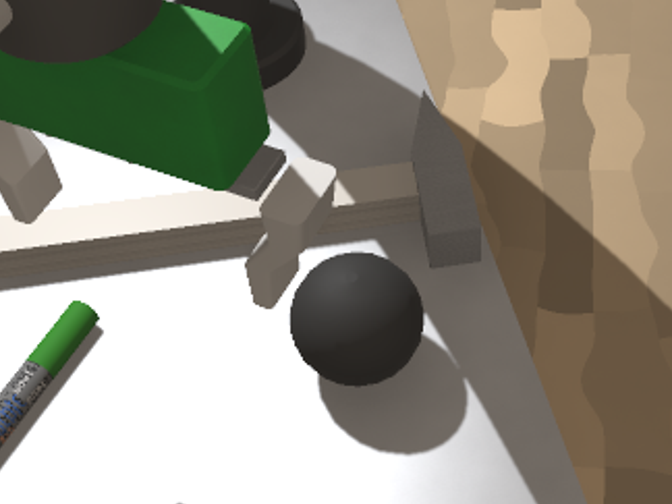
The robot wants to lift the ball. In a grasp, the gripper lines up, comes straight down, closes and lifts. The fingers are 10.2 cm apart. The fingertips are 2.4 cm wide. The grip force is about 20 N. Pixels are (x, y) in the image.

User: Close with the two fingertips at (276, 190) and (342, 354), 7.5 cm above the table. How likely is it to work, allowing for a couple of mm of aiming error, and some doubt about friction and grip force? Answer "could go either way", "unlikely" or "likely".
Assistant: unlikely
